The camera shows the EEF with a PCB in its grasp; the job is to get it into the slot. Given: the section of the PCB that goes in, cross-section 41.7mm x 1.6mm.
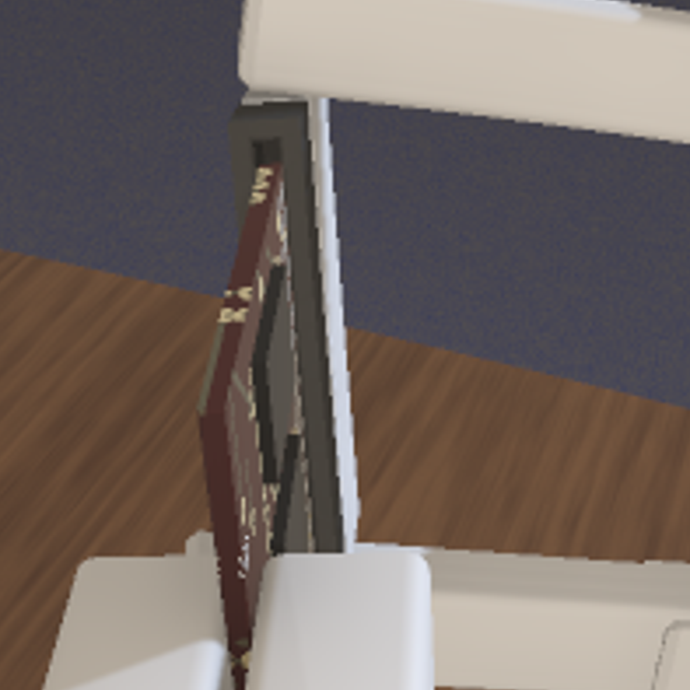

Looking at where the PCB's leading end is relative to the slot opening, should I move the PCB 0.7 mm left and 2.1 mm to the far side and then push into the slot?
No. Swing the PCB's back end 3° left and 9° to the near side, pivoting on its leading end. Then make that move, and guide it straight in.
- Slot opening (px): (287, 384)
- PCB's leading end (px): (291, 403)
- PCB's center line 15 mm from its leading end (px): (273, 512)
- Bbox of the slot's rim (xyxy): [252, 141, 321, 602]
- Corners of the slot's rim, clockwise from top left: (252, 142), (278, 141), (321, 601), (297, 602)
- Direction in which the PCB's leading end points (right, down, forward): [-0.01, -0.60, 0.80]
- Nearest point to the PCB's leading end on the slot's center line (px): (275, 424)
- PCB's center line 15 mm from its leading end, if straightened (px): (270, 482)
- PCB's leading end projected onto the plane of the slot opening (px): (301, 363)
